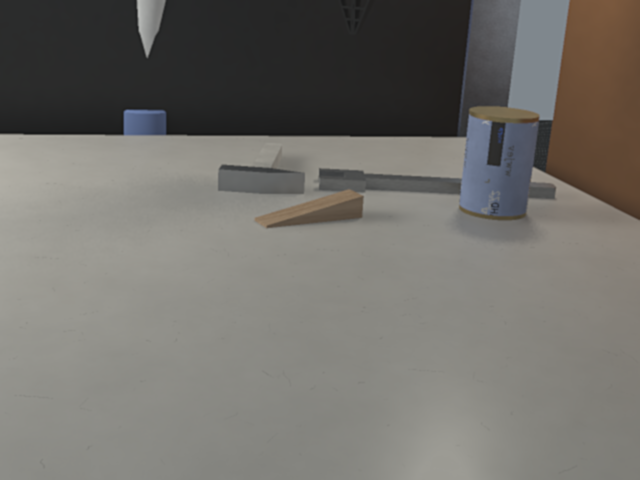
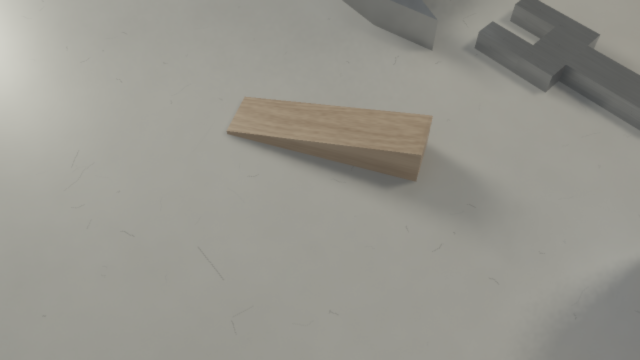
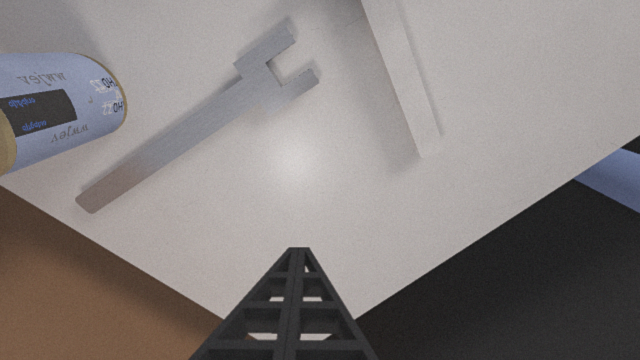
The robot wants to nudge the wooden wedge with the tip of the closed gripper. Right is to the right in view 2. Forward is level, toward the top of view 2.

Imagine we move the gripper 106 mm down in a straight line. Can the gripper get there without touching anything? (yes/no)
yes
